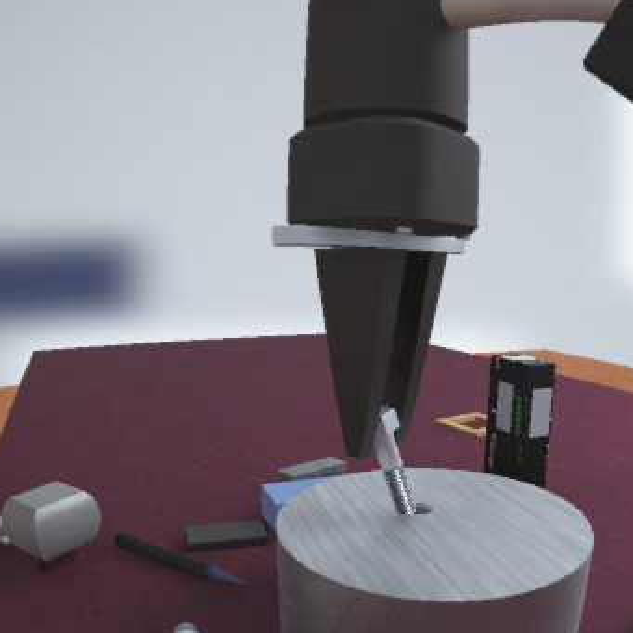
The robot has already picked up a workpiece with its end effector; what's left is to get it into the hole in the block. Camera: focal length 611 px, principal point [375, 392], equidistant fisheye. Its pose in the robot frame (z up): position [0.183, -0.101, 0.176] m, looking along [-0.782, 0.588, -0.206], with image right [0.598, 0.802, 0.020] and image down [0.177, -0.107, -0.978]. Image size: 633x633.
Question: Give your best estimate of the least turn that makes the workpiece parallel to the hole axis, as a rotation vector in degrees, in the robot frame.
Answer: [-18, 6, 0]

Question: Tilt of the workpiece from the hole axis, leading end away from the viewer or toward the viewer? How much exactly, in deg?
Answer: Away, 6.9 degrees

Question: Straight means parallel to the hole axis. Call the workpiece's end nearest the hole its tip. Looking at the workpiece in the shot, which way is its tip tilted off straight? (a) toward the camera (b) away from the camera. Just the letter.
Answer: b

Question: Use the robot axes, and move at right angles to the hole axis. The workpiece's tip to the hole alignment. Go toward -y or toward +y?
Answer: +y

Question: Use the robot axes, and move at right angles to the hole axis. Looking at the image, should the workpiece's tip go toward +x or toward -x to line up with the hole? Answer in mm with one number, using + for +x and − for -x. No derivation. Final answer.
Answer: -2

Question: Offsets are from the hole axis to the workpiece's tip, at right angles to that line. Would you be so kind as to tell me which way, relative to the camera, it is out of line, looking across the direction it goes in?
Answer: Toward the camera

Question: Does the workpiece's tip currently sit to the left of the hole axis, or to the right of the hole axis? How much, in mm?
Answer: Left, 4 mm

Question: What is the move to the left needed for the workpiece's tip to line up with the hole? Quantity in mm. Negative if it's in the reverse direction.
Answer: -4

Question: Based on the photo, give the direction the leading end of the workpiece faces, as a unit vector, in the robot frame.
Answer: [0.11, 0.30, -0.95]

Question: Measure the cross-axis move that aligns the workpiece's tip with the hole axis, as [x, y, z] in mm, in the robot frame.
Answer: [-2.1, 7.5, 0.0]

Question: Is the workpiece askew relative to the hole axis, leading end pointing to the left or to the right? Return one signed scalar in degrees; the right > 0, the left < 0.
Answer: 17.3

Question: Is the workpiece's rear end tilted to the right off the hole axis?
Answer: No
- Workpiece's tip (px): [406, 511]
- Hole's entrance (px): [417, 508]
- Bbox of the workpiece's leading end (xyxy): [396, 506, 416, 517]
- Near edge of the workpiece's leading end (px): [406, 516]
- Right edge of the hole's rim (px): [430, 509]
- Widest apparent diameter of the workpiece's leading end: 20 px
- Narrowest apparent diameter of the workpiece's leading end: 10 px
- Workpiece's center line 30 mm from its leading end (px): [383, 440]
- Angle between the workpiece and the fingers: 18.9 degrees
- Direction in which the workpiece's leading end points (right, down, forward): [0.29, 0.91, 0.29]
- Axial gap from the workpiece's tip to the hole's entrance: 1 mm
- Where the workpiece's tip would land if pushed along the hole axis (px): [406, 514]
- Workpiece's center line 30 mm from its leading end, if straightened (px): [409, 434]
